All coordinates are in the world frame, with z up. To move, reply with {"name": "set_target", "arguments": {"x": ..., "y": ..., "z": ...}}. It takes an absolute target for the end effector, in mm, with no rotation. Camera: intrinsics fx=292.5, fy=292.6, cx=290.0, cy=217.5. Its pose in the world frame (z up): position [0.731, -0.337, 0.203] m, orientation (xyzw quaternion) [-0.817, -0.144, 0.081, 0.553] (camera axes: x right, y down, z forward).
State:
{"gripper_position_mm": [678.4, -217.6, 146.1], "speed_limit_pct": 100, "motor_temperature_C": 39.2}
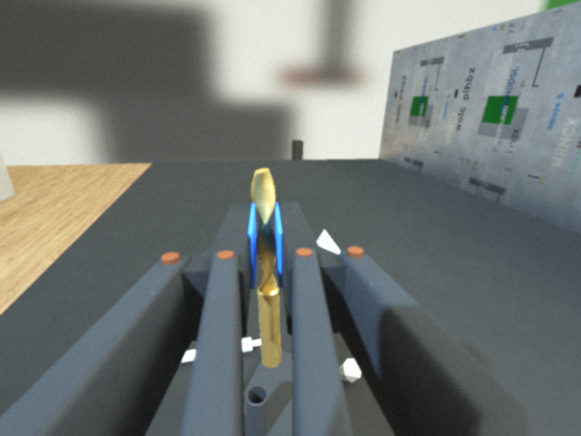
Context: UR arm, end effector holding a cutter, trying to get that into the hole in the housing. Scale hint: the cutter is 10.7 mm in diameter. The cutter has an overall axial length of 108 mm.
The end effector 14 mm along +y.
{"name": "set_target", "arguments": {"x": 678.4, "y": -203.6, "z": 146.1}}

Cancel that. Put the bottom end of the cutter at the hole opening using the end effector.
{"name": "set_target", "arguments": {"x": 669.6, "y": -219.1, "z": 117.4}}

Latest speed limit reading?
100%
